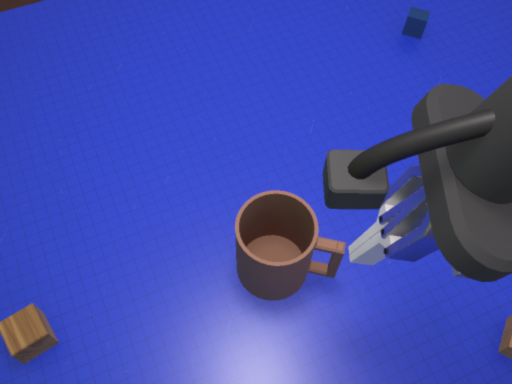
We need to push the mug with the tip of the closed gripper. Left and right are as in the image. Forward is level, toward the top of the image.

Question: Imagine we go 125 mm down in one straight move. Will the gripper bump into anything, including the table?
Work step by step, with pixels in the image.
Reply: Path of the gripper's tip: (360, 256) to (337, 303)
Height above the table: 141 mm to 16 mm
Nothing is in the way.
Answer: No.
